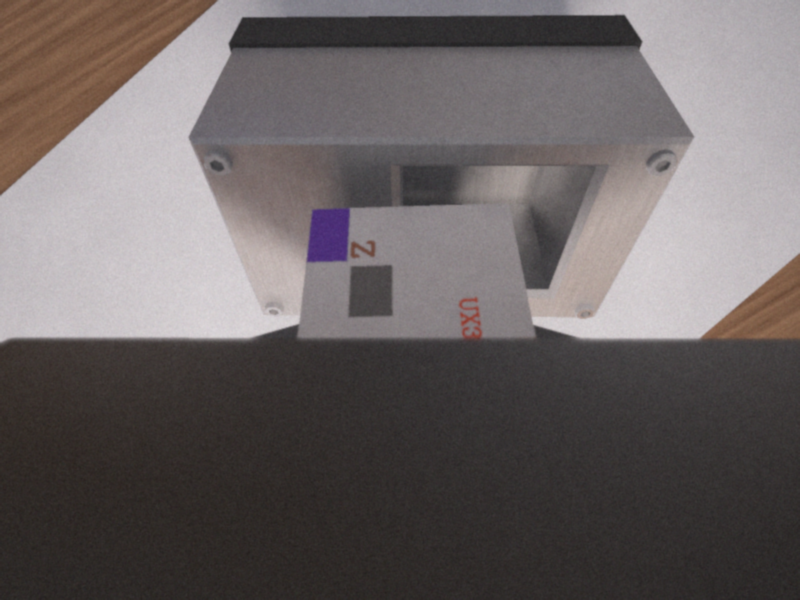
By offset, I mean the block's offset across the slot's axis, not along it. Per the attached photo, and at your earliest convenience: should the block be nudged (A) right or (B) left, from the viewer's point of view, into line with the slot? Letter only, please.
A
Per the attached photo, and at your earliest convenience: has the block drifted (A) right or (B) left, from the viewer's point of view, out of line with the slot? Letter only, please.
B
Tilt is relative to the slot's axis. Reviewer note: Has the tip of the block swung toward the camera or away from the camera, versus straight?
The tip has swung 5° toward the camera.
